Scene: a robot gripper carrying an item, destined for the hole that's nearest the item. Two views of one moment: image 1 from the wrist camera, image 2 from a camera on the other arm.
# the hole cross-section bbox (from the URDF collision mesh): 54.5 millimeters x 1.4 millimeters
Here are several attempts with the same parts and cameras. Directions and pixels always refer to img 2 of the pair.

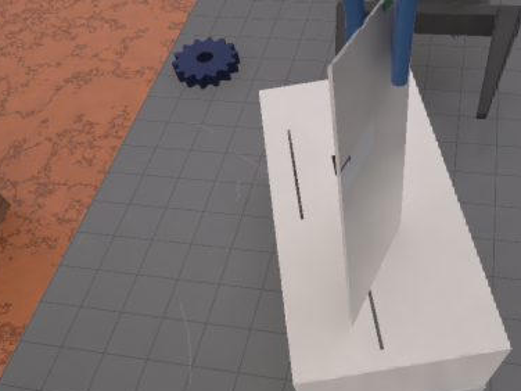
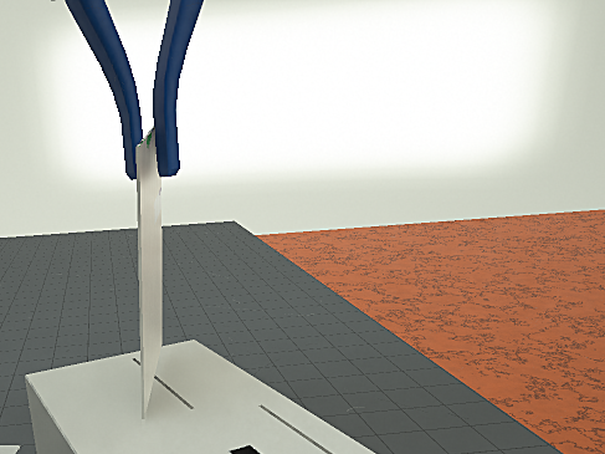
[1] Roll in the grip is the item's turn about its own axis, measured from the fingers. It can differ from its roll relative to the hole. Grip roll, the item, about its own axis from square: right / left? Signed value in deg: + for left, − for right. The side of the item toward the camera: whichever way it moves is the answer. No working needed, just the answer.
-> 20

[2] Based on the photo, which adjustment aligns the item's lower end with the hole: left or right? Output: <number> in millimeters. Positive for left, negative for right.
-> -2.6

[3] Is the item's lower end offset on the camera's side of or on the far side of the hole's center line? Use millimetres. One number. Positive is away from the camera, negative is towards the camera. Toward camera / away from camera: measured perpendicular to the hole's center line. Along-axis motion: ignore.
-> -4.7

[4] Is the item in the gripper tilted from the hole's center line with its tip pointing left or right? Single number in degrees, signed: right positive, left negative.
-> -3

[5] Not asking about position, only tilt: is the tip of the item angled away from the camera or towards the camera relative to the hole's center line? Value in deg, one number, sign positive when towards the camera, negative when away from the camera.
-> -7

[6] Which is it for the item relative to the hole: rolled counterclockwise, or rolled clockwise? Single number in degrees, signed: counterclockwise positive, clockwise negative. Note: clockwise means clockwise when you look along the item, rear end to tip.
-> -31

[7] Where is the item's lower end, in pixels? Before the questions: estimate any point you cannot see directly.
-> [152, 378]

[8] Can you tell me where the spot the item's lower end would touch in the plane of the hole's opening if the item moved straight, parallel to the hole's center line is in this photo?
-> [153, 386]

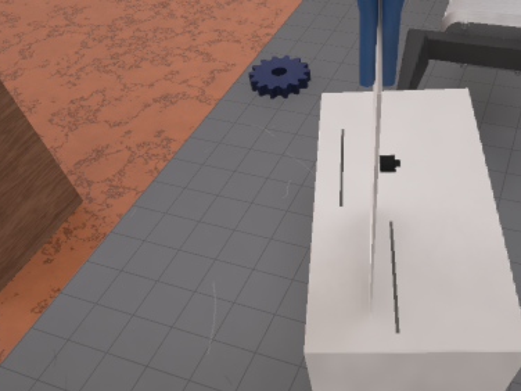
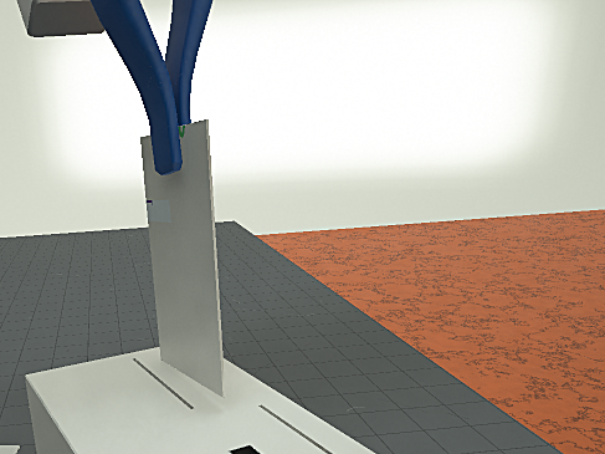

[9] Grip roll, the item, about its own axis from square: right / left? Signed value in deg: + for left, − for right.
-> 0

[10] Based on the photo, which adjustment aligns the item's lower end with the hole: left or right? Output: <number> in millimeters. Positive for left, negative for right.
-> 11.2

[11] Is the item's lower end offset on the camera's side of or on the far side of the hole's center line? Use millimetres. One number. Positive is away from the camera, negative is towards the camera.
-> -3.6

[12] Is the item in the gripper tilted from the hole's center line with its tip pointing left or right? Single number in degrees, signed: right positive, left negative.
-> 2

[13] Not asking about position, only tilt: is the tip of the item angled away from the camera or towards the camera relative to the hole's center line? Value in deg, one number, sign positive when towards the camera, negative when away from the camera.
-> 5

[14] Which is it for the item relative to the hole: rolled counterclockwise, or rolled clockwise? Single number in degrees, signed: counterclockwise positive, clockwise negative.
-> -1

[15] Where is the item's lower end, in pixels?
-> [189, 377]

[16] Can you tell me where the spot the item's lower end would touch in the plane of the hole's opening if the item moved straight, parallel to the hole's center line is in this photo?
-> [190, 383]

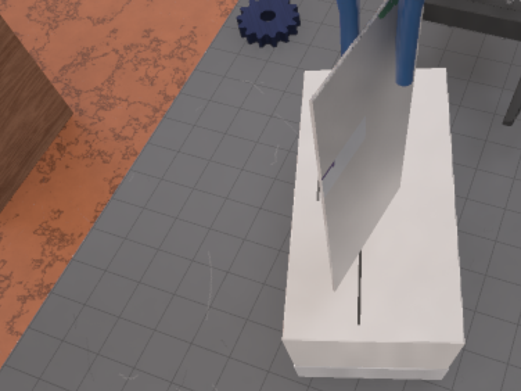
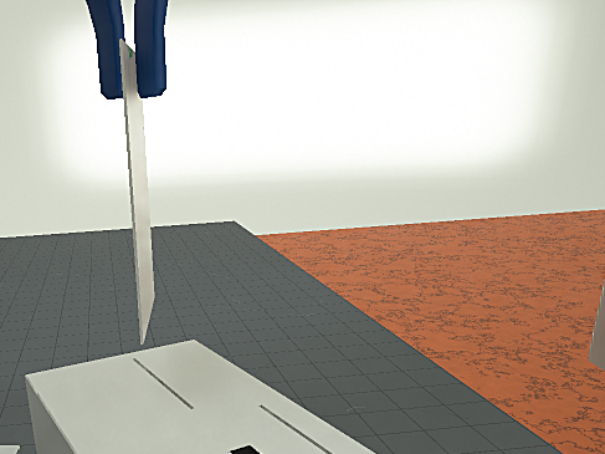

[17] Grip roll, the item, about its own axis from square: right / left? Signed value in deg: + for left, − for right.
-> 28

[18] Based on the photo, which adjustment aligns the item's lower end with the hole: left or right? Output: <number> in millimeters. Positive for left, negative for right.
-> -2.8

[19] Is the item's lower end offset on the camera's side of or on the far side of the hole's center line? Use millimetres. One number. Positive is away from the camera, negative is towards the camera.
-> -1.3

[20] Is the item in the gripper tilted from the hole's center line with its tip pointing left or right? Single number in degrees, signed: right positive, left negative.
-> 0

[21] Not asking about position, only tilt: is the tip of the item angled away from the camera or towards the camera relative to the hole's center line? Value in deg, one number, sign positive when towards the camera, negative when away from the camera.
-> 0

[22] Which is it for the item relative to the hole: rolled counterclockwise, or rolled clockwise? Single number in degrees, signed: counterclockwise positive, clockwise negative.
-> -28

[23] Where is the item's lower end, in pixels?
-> [148, 318]

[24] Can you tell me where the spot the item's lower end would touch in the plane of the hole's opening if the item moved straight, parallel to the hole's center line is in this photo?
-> [152, 382]

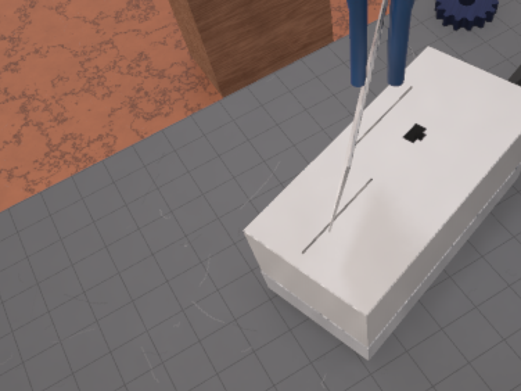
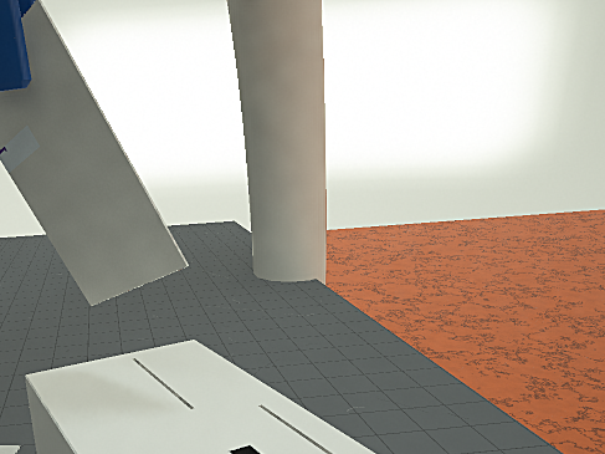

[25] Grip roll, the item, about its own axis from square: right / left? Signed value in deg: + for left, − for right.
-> 12

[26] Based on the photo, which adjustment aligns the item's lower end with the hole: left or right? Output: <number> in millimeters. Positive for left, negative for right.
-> -6.8

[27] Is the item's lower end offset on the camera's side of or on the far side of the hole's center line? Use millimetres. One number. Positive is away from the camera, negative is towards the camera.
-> -2.4

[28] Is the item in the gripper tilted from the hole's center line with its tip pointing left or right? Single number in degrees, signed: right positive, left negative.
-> 27

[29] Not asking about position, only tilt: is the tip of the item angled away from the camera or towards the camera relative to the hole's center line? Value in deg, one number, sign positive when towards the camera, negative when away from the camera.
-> 6

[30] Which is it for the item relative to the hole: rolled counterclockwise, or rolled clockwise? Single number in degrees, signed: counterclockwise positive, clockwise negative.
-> 26

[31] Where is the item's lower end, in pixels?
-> [135, 288]

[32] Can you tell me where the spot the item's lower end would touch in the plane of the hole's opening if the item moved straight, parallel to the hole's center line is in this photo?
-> [142, 384]
